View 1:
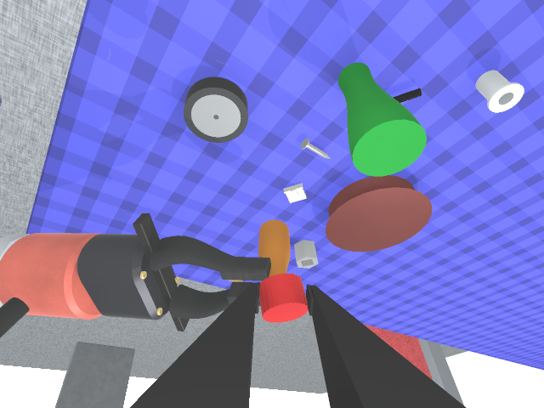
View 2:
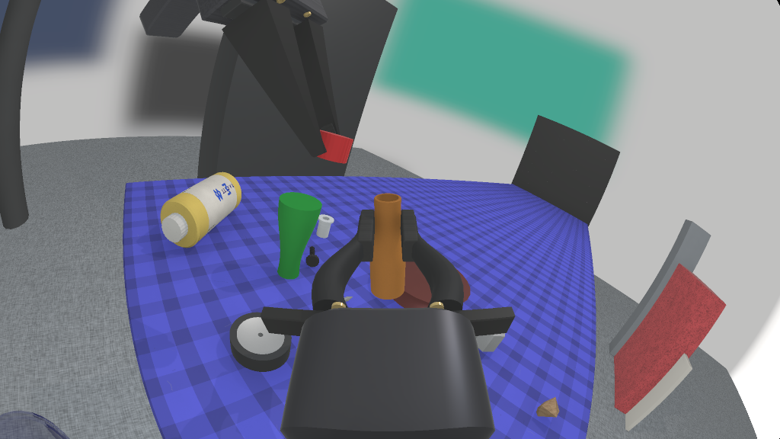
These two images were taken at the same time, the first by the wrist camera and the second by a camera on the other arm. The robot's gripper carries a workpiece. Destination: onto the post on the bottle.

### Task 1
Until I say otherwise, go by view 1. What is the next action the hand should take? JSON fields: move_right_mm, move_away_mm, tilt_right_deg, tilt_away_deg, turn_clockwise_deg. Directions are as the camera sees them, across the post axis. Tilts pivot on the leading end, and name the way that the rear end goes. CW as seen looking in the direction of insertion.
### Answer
{"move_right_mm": -3.0, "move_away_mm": 34.8, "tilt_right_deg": -9, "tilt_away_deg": -17, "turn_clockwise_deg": 0}
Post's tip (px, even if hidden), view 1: (274, 297)
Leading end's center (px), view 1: (279, 284)
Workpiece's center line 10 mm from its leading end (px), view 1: (283, 304)
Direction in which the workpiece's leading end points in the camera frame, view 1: [-0.16, -0.74, 0.65]
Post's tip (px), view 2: (387, 197)
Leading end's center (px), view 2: (328, 157)
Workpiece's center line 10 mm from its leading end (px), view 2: (333, 141)
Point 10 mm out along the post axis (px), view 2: (387, 181)
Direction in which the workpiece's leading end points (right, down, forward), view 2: [-0.31, 0.91, 0.27]
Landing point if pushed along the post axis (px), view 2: (331, 194)
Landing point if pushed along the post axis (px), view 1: (279, 253)
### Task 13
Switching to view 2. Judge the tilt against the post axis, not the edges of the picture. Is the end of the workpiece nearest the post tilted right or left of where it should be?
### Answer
left
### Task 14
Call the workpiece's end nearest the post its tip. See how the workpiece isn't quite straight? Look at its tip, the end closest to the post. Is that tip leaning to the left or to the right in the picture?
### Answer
Left
